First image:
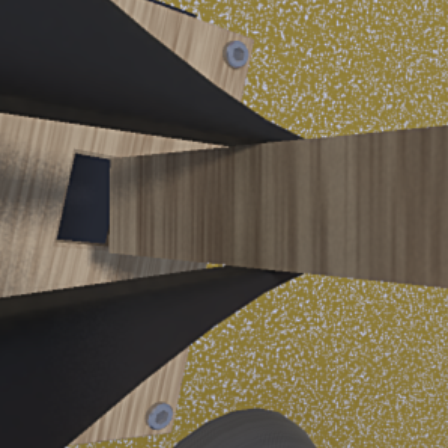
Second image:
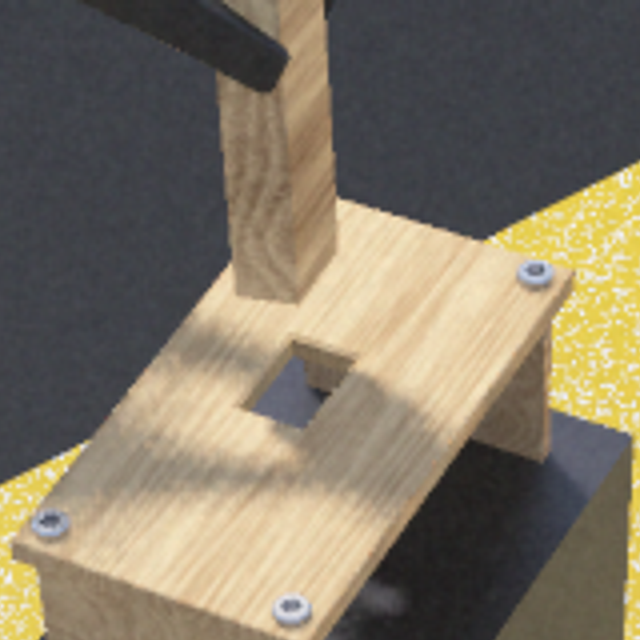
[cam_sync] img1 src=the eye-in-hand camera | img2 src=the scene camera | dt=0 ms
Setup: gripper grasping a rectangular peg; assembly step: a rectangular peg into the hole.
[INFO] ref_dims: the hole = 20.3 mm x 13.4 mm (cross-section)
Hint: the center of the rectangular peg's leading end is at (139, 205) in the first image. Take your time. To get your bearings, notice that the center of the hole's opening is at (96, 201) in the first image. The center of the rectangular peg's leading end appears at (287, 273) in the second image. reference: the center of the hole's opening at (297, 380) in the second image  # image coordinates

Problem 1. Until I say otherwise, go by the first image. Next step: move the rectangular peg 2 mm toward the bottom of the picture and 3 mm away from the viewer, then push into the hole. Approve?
Not yet. Swing the rectangular peg's back end 7 deg toward the bottom of the picture and 7 deg away from the viewer, pivoting on its tip. Twist it 7 deg clockwise, as seen from its back end. Then make that move, and slide it straight in.
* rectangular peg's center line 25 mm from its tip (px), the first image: (198, 205)
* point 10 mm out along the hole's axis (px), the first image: (118, 209)
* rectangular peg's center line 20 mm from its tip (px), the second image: (280, 171)
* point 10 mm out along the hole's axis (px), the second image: (295, 338)
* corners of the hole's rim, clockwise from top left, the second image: (291, 335), (355, 356), (303, 426), (238, 405)
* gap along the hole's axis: 22 mm
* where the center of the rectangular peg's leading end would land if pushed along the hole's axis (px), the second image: (292, 368)
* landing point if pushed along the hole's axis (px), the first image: (89, 189)
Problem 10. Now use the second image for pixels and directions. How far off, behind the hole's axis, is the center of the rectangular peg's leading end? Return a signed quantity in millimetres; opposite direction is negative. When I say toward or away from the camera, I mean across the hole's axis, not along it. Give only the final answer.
3
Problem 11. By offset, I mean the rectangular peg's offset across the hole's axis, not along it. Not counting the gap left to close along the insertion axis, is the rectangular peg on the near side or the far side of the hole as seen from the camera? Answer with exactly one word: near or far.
far
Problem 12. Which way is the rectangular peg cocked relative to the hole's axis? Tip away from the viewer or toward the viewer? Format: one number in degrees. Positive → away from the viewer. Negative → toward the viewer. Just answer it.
-10
